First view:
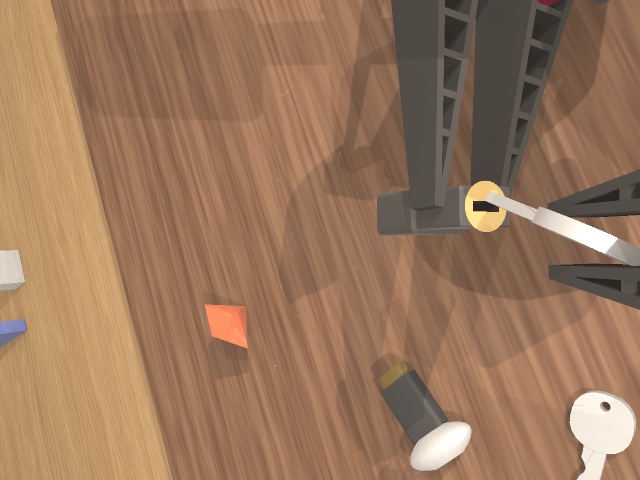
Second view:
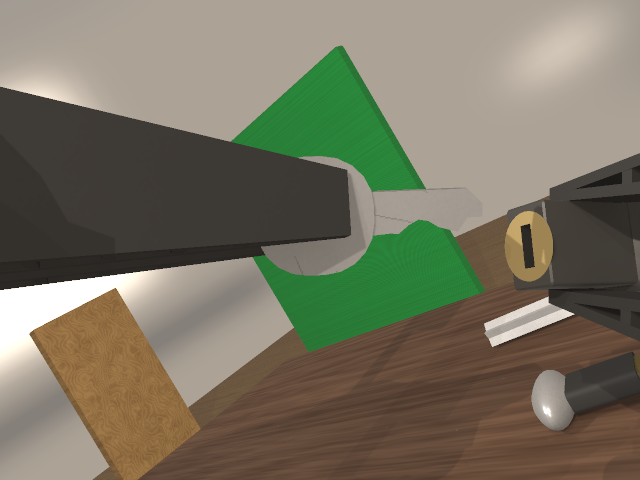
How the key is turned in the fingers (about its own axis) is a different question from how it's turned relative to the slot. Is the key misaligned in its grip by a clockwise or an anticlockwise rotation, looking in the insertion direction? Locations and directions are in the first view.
Clockwise

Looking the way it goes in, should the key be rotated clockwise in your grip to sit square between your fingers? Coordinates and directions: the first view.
No

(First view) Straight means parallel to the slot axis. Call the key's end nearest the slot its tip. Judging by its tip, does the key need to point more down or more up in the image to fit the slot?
down

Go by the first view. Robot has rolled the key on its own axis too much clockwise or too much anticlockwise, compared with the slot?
clockwise

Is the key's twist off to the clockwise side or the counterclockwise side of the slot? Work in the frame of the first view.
clockwise

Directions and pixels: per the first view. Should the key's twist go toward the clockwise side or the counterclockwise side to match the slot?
counterclockwise

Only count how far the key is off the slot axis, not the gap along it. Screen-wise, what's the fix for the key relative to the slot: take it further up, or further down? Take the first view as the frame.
Take it further down on the screen.

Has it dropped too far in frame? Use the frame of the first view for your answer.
No

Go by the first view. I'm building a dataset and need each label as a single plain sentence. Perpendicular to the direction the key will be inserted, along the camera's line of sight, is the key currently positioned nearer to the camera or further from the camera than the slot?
It is positioned nearer to the camera.

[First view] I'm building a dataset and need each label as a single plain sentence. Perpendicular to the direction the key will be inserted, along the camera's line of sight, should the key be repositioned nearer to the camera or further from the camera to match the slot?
It should be repositioned further from the camera.

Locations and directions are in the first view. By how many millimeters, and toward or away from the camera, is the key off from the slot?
7 mm toward the camera.

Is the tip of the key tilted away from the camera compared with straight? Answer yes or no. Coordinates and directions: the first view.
yes

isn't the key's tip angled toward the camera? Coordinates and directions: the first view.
no
